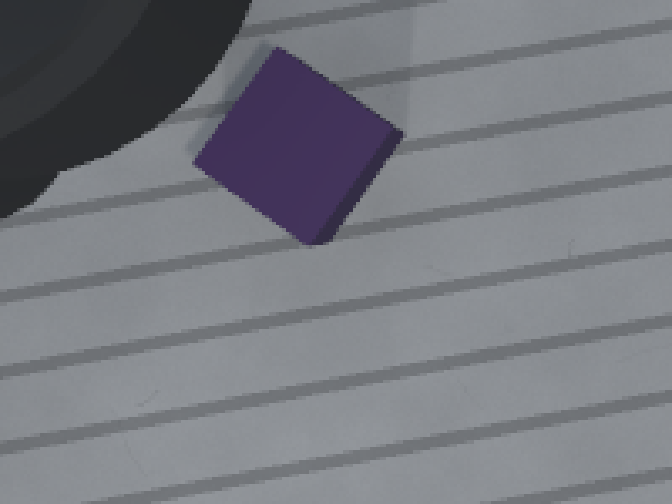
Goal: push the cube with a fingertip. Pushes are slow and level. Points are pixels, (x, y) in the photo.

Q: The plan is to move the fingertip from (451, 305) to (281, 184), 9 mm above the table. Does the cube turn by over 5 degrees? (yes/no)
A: yes
